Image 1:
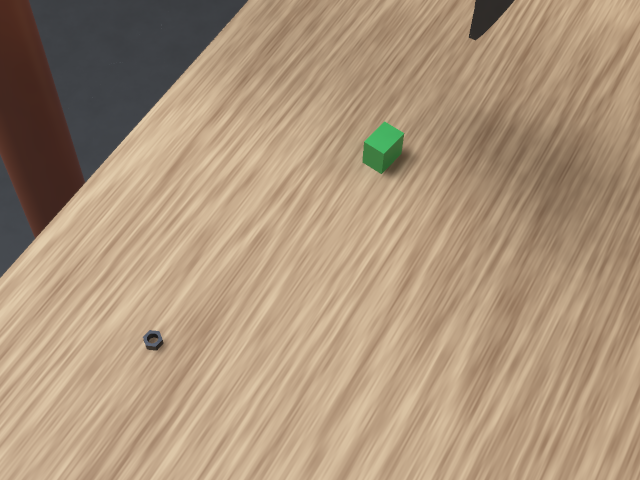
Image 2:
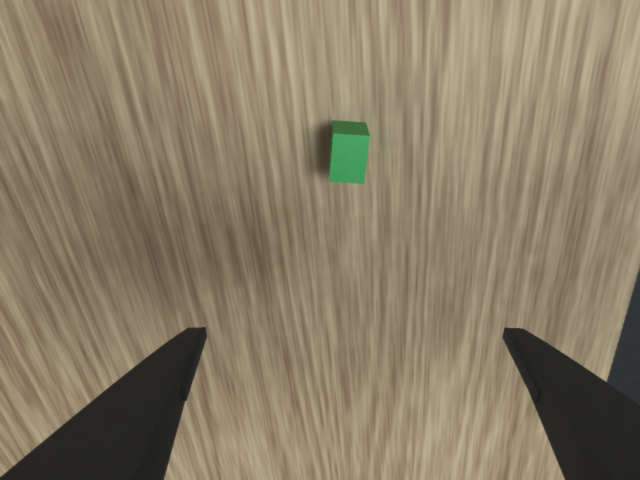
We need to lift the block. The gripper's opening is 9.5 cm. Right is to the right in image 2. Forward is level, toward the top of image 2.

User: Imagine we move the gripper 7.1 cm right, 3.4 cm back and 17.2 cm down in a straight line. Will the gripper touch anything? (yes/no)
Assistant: yes
